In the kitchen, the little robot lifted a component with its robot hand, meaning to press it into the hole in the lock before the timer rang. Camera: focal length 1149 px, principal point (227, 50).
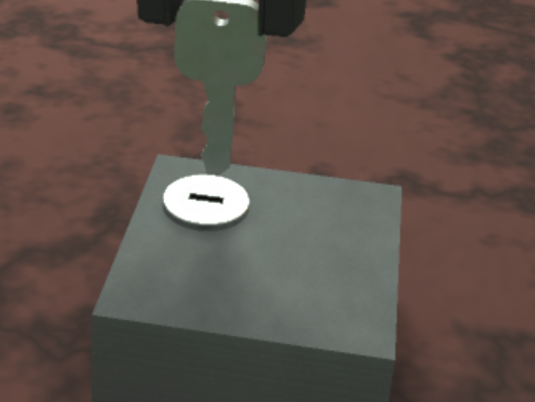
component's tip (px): (212, 173)
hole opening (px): (206, 198)
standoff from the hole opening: 8.8 mm
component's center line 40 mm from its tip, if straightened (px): (221, 29)
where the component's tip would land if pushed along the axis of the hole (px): (211, 202)
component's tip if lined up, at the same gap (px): (207, 169)
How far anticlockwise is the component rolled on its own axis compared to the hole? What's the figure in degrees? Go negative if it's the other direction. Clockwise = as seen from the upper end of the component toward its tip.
0
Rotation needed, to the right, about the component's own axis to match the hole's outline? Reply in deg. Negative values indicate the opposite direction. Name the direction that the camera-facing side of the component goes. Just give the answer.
0
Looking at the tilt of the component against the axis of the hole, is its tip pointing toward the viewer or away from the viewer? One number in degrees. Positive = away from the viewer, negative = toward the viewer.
0
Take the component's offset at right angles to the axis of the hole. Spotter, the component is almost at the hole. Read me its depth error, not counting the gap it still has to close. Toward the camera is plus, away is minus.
+1.7 mm
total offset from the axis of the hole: 2.2 mm
